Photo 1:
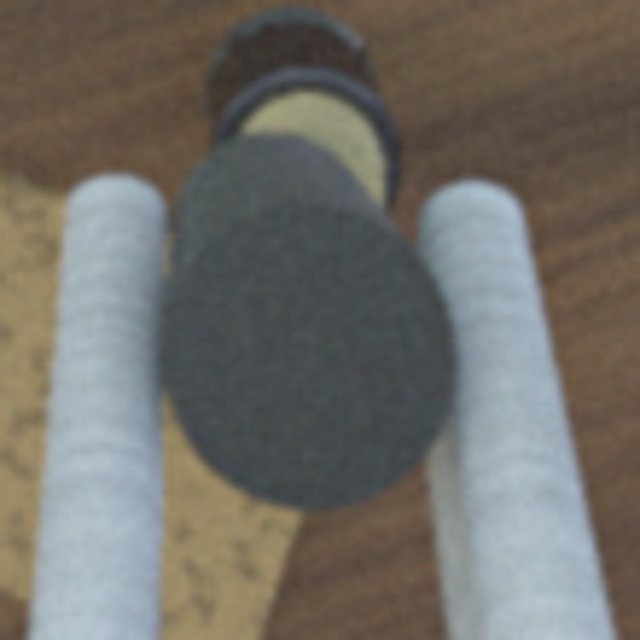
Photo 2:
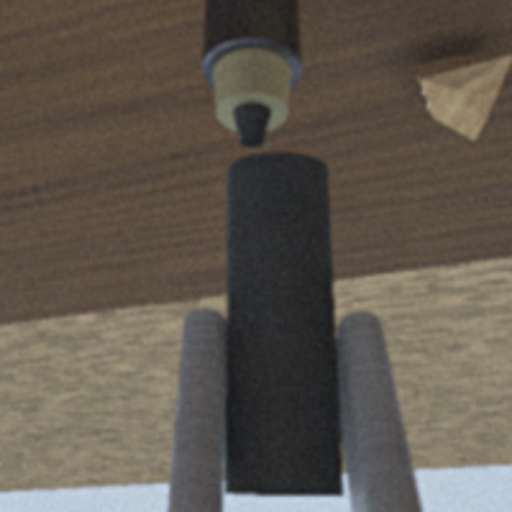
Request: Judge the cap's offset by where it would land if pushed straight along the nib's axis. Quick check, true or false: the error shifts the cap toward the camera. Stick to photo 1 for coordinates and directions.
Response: True

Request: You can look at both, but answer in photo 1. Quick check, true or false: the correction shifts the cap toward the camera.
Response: False

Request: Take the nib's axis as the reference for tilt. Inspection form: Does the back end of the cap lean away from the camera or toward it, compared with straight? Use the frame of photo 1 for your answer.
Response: The back end leans 11° toward the camera.

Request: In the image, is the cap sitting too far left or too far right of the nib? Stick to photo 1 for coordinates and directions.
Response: Left

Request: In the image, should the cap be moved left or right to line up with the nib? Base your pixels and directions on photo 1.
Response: Right
